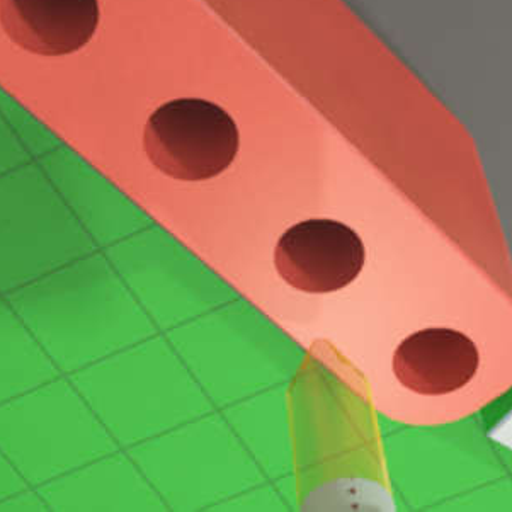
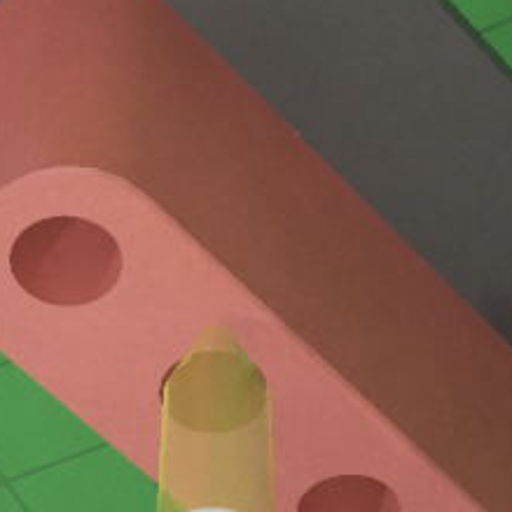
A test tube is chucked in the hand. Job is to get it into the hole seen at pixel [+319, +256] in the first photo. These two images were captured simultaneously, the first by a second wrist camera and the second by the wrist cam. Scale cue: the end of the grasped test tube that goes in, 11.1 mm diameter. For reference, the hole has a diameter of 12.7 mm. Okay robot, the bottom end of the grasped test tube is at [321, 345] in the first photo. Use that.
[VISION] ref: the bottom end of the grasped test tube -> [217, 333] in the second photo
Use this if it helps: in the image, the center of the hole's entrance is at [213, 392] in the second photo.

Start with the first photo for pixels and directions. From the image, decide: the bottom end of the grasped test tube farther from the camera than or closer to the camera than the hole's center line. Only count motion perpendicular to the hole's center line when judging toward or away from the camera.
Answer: farther
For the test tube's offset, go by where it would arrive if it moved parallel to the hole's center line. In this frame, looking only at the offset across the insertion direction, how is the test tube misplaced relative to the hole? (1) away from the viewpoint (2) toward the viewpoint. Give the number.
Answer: 1
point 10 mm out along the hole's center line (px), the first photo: [322, 302]
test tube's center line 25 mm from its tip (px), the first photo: [342, 481]
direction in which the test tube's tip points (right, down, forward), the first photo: [-0.06, -0.43, 0.90]
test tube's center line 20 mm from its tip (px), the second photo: [216, 469]
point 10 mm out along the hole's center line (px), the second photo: [217, 456]
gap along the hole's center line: 3.9 mm
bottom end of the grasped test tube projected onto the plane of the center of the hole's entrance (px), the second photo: [215, 309]
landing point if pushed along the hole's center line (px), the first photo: [319, 327]
